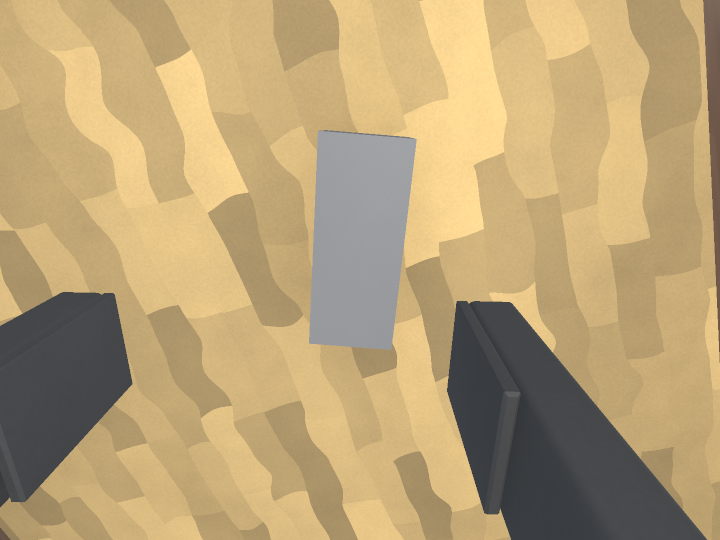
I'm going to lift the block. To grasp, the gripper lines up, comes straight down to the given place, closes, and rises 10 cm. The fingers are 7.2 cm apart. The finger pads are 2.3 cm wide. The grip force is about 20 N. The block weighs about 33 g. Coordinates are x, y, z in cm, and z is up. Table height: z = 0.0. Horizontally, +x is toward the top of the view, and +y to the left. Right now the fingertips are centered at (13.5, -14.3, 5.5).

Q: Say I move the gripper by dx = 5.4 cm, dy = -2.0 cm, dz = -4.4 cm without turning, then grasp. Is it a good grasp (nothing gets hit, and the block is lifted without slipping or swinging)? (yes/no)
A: no
